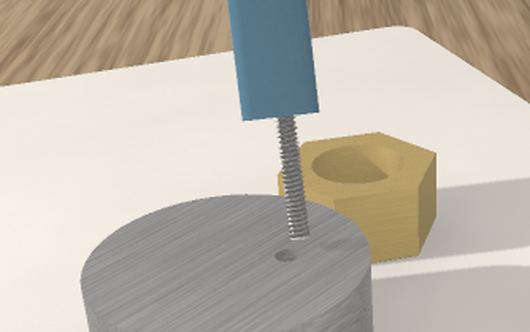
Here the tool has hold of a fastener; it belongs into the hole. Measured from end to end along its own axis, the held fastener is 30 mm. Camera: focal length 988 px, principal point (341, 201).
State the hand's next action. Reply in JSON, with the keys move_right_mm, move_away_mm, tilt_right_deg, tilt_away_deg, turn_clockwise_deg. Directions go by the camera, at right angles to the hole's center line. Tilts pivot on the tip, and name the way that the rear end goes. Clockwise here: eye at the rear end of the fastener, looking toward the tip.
{"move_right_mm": -2.6, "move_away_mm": -1.3, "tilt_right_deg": 2, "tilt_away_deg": -20, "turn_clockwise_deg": 0}
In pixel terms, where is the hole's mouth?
(286, 255)
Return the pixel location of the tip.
(300, 238)
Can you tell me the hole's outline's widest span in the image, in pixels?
25 px
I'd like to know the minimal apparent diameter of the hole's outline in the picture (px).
12 px
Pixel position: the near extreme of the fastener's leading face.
(300, 240)
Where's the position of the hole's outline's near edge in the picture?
(287, 261)
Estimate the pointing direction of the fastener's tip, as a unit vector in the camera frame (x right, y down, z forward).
[0.11, 0.99, 0.12]
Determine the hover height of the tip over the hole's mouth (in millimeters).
2.5 mm
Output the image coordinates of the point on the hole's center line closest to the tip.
(285, 243)
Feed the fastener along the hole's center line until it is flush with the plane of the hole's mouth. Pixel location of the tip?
(301, 250)
